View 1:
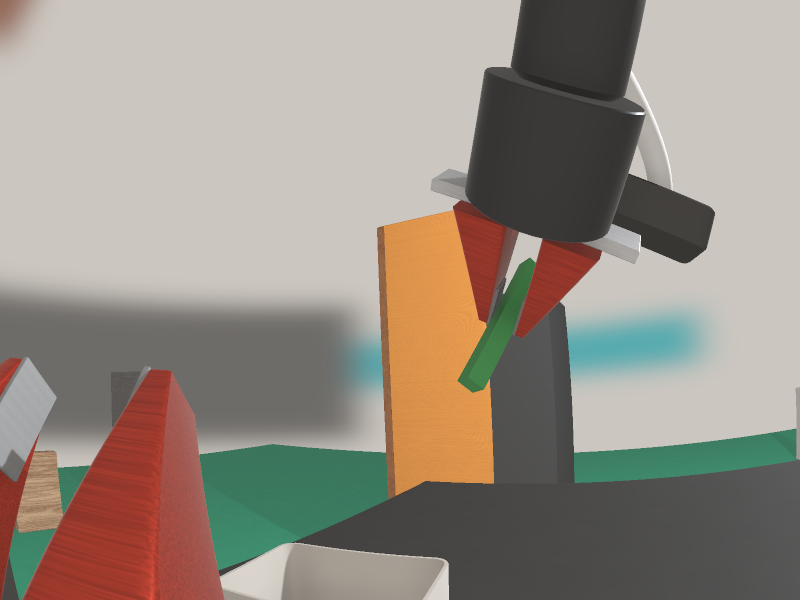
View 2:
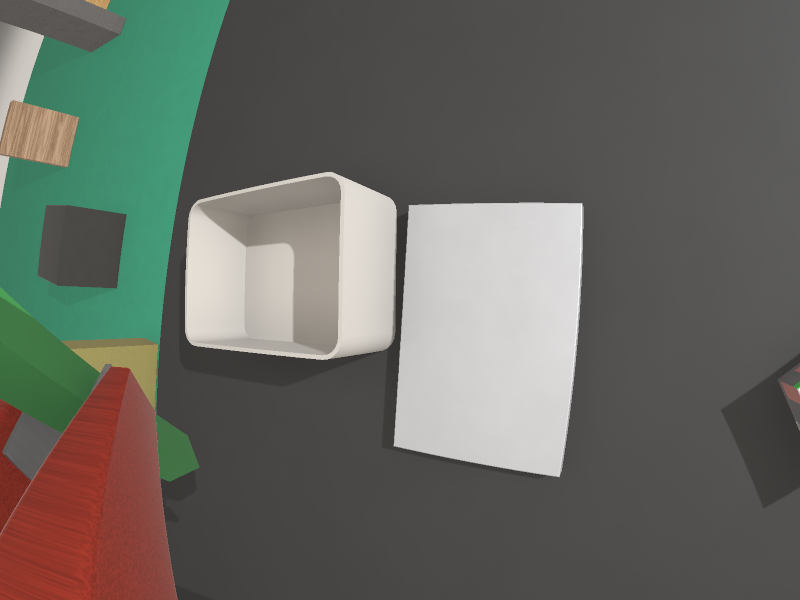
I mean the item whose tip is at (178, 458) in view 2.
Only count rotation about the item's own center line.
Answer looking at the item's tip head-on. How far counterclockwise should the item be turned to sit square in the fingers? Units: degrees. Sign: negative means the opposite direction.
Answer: 30
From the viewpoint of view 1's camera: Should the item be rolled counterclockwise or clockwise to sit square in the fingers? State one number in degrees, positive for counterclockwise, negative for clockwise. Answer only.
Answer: 30
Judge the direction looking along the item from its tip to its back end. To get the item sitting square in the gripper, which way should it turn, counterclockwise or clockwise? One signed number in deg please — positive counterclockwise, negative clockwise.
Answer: 30
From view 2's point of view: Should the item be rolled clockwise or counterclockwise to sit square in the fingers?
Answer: clockwise
